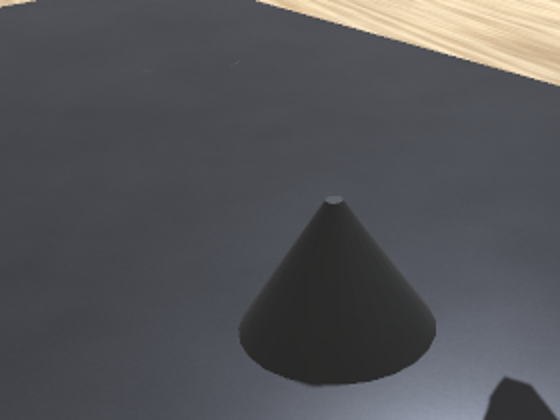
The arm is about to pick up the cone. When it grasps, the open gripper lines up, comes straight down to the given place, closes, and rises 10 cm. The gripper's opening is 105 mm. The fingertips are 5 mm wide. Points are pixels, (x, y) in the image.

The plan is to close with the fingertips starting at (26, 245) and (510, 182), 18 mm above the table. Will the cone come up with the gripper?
No.
